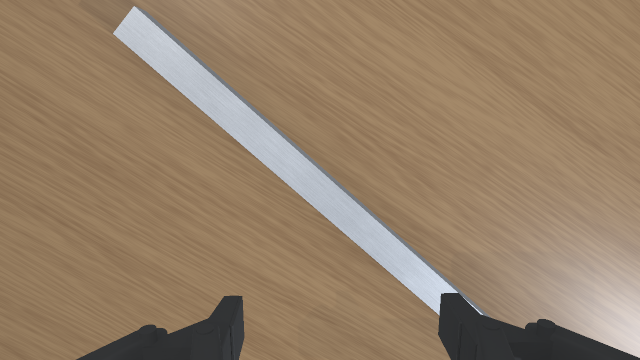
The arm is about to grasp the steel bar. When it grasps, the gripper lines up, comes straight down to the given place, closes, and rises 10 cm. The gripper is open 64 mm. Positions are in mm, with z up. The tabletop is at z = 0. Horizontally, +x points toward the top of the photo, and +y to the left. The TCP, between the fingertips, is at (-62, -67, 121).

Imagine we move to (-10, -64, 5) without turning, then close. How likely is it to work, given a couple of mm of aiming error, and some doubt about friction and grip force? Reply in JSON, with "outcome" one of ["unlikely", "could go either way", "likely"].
{"outcome": "unlikely"}
